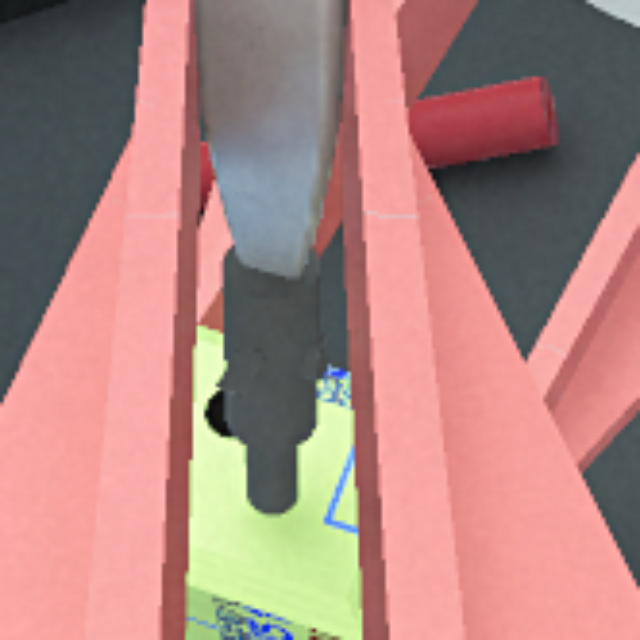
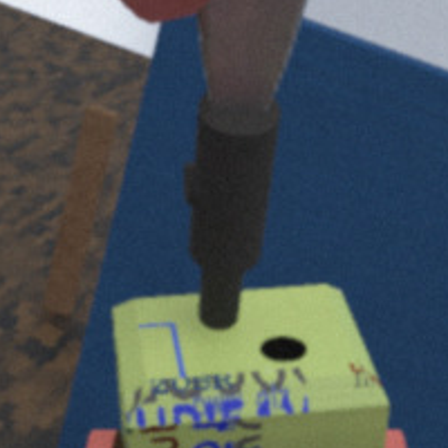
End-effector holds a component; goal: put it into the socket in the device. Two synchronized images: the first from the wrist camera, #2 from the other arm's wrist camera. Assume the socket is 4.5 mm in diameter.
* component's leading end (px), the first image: [272, 495]
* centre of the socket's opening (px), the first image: [233, 412]
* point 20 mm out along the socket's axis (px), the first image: [211, 285]
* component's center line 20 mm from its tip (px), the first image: [271, 308]
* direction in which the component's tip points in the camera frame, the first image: [0.02, 0.78, 0.63]
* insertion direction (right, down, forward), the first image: [0.08, 0.57, 0.81]
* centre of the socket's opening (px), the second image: [283, 349]
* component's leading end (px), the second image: [218, 316]
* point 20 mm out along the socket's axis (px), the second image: [289, 147]
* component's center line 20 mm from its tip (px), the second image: [235, 150]
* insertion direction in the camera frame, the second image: [0.00, 0.78, 0.63]
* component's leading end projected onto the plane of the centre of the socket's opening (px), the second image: [218, 321]
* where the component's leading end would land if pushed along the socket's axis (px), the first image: [273, 499]
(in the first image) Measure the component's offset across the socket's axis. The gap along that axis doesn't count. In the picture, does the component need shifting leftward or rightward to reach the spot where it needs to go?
It needs shifting leftward.
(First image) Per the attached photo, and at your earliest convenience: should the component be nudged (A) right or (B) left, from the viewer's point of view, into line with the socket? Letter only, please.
B
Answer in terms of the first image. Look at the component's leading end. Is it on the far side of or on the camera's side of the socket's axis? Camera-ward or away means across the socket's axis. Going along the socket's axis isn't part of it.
camera's side
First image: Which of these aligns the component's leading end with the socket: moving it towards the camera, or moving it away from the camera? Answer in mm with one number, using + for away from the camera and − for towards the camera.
+7.6
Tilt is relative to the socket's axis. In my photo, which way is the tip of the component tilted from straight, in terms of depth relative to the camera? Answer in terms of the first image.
Toward the camera
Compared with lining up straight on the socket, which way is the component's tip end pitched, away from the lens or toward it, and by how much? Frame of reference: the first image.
Toward the lens, 15°
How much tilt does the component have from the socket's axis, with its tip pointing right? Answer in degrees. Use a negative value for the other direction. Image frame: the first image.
-5
